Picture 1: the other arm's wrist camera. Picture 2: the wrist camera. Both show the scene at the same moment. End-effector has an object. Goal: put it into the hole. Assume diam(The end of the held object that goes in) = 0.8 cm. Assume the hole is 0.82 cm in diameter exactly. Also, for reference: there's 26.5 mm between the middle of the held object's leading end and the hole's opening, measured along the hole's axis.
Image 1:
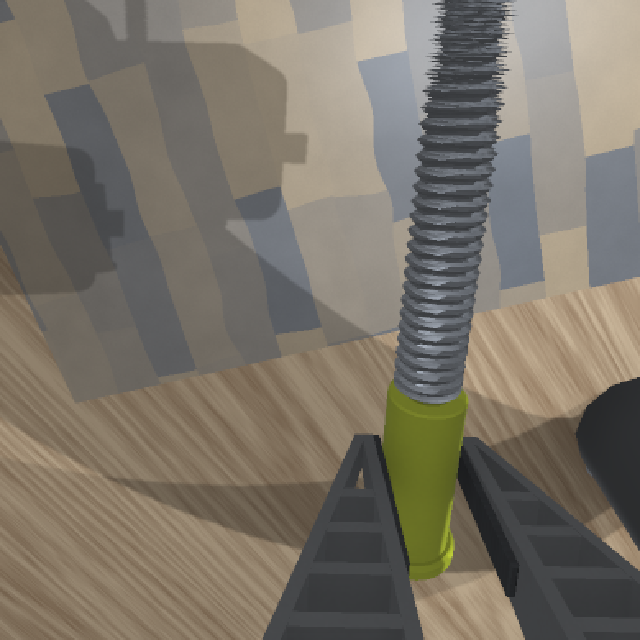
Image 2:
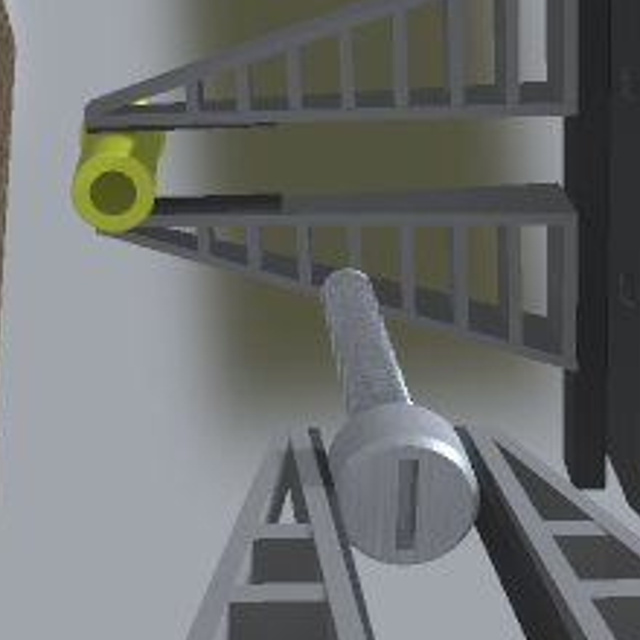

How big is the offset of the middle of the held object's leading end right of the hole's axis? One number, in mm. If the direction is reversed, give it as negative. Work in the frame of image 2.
36
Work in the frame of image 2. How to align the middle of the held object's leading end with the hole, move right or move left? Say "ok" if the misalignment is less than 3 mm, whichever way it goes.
Left
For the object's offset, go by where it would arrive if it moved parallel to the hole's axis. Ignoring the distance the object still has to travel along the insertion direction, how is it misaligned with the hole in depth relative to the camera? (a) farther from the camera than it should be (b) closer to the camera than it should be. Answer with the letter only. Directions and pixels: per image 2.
a
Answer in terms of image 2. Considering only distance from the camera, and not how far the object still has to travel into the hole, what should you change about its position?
Move it closer to the camera
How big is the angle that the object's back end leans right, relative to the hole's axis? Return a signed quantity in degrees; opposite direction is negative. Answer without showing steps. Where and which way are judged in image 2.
-2.3
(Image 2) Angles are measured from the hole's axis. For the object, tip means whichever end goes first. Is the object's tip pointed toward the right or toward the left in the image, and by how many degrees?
Toward the right, 2.3°
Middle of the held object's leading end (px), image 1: (427, 385)
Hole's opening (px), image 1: (427, 392)
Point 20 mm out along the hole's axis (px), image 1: (439, 295)
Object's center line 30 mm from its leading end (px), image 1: (460, 120)
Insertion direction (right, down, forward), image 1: [-0.03, 0.93, 0.37]
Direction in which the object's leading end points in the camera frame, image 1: [-0.04, 0.94, 0.34]
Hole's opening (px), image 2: (113, 193)
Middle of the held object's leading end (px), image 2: (346, 291)
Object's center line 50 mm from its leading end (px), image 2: (399, 477)
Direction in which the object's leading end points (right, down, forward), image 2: [0.03, -0.22, 0.98]
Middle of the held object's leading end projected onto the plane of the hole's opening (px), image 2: (323, 230)
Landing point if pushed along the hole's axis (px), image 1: (406, 556)
